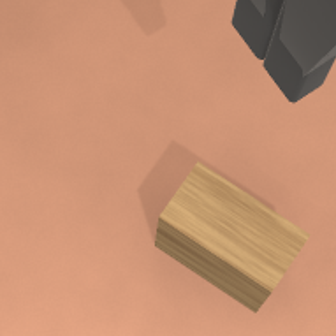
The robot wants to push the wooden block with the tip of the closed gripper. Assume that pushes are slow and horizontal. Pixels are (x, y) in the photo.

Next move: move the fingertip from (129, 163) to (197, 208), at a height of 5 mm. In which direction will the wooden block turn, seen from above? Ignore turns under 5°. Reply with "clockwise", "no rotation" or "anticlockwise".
clockwise
